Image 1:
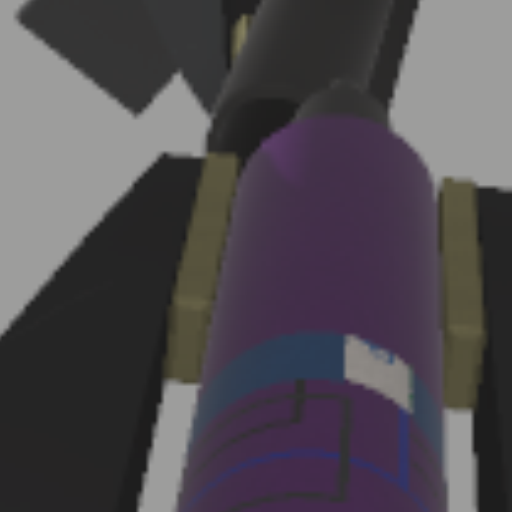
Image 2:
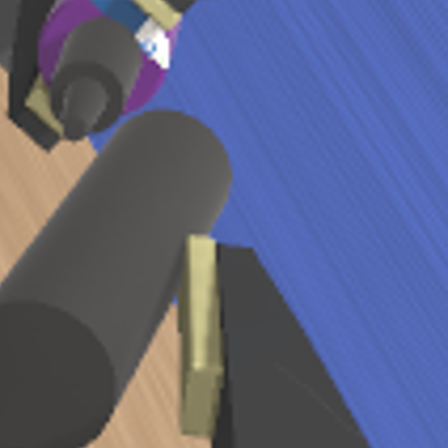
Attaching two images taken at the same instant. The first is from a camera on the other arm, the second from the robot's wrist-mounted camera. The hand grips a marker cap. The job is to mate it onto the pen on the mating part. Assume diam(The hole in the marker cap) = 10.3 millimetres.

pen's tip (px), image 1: [345, 92]
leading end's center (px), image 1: [274, 151]
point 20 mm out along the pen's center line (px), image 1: [351, 15]
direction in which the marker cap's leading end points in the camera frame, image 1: [-0.11, 0.33, -0.94]
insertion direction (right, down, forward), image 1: [0.01, 0.25, -0.97]
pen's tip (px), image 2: [73, 129]
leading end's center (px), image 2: [167, 171]
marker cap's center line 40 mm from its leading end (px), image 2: [47, 359]
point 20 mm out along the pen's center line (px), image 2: [43, 205]
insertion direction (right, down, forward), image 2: [0.09, -0.26, 0.96]
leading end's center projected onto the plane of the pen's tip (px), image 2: [173, 148]
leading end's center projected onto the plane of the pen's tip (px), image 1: [270, 179]

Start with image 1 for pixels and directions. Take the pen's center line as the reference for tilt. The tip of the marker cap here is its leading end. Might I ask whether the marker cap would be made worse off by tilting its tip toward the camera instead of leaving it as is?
No

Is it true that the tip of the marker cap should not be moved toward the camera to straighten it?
No

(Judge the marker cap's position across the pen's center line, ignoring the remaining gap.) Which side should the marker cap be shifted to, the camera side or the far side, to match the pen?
The camera side, 8.4 mm.

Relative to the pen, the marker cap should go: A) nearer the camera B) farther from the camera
A

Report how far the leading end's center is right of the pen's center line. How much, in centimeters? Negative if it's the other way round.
-0.54

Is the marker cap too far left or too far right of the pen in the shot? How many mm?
Left, 5.4 mm

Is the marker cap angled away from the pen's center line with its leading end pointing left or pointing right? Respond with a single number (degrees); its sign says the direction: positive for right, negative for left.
-6

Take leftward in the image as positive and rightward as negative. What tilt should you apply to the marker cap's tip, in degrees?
-6°
